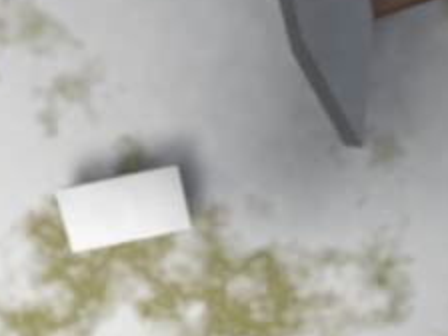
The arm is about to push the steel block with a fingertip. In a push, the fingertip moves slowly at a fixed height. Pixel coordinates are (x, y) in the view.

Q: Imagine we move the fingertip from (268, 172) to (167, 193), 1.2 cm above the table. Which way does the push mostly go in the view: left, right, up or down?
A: left

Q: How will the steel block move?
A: It slides along with almost no turn.
